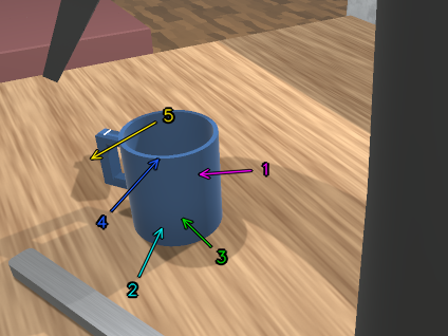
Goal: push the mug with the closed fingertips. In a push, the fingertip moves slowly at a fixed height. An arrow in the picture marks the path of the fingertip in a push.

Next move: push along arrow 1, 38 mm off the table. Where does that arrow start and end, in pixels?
From (251, 170) to (200, 174)

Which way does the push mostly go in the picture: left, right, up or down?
left

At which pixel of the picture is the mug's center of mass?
(167, 180)

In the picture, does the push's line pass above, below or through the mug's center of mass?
Through it

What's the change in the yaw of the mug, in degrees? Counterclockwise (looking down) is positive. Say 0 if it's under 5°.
0
